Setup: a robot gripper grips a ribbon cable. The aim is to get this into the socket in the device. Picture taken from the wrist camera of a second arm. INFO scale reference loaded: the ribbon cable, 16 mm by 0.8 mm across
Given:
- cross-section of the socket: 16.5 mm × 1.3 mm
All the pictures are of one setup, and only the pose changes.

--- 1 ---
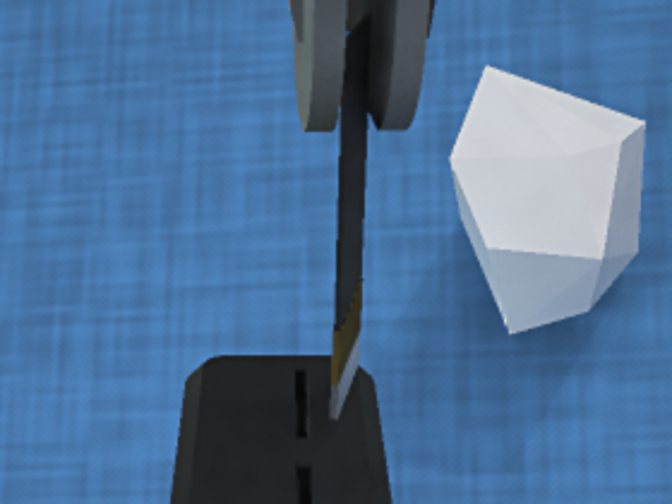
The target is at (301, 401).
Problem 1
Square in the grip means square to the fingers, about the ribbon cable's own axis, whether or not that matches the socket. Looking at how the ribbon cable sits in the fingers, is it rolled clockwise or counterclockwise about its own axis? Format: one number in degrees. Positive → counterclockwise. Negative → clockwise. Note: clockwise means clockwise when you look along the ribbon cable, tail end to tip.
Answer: -16
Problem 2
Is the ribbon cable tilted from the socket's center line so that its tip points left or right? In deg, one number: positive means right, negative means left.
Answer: 0

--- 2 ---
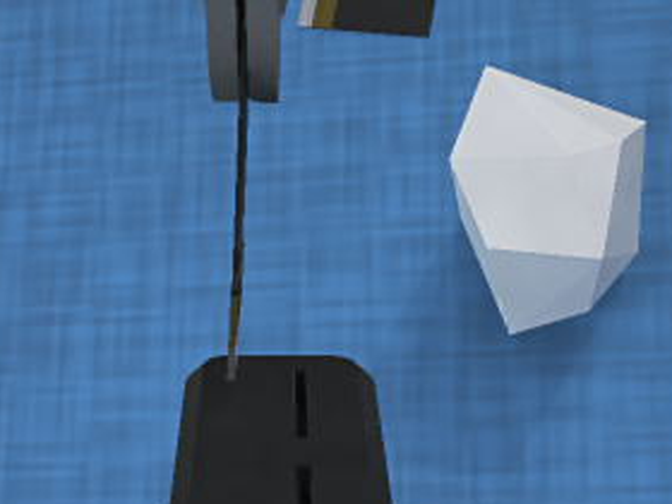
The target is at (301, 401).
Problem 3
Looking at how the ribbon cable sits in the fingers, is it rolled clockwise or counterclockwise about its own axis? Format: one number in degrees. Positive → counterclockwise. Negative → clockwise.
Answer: 0
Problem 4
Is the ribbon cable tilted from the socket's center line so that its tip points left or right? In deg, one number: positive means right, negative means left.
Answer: -3
